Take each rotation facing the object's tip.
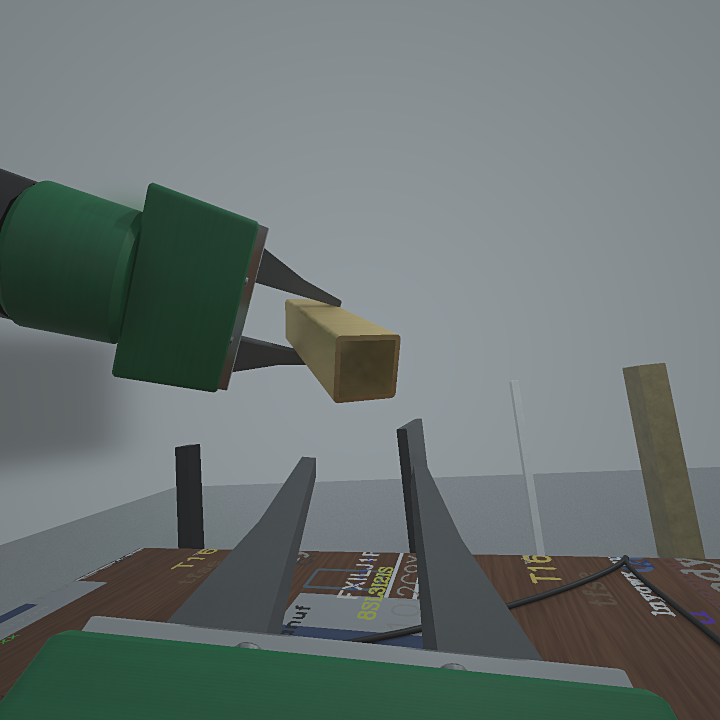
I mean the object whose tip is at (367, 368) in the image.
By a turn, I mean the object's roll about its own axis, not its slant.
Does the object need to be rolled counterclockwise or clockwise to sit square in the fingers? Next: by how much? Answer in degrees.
Clockwise, 15.4°
